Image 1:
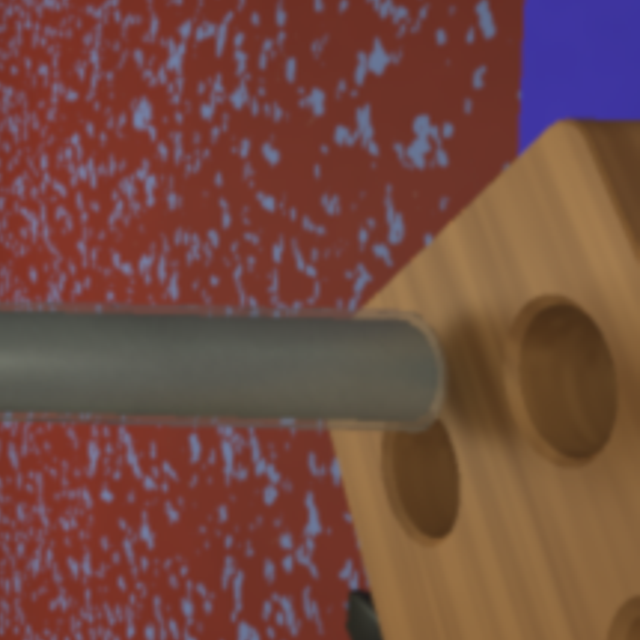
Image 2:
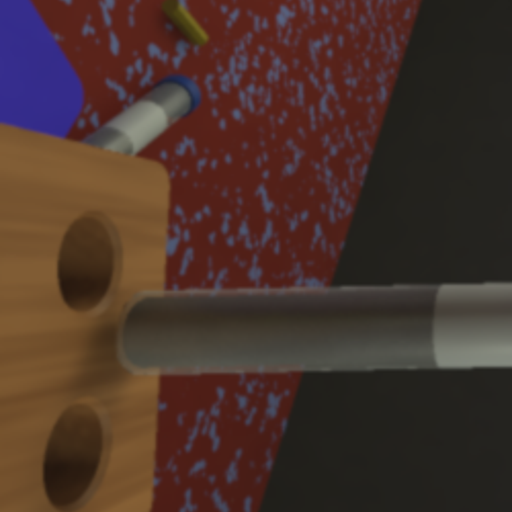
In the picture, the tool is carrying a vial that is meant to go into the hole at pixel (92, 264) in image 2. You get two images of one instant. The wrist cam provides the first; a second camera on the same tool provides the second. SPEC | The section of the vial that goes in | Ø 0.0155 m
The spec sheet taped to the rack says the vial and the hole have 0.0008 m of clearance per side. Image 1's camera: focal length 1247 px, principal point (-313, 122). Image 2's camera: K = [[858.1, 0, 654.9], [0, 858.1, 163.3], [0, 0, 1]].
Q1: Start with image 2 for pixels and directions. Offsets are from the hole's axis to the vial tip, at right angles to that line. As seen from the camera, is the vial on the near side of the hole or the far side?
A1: far

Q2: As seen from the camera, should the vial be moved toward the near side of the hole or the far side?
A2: near

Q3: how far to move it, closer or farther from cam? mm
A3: closer, 9.3 mm

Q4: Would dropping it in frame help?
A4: No
